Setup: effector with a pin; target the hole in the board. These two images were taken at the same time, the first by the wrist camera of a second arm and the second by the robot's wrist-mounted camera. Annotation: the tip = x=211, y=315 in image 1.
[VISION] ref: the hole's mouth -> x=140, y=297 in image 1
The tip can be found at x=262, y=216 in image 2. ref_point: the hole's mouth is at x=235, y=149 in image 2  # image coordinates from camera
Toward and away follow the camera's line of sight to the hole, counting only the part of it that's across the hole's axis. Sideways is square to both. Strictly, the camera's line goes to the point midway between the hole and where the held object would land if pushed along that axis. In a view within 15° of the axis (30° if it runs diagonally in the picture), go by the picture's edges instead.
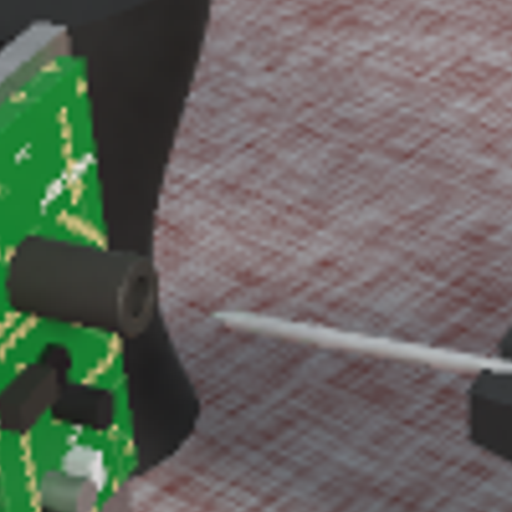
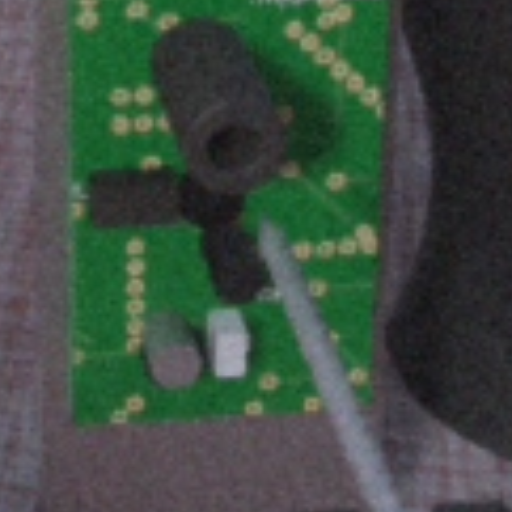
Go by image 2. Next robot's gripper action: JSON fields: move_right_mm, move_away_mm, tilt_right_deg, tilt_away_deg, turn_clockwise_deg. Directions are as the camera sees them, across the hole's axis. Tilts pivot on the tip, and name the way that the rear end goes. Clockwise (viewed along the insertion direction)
{"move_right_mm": 0.2, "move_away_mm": -0.5, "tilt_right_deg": 0, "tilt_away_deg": 0, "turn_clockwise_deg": 0}
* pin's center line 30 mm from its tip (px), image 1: x=442, y=359
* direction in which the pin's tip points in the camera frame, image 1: [-0.95, -0.10, 0.29]
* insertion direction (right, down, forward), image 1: [-0.95, -0.10, 0.29]
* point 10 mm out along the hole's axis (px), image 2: x=262, y=212
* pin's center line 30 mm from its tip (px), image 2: x=367, y=462
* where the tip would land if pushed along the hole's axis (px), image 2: x=236, y=155
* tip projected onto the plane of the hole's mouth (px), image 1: x=141, y=301
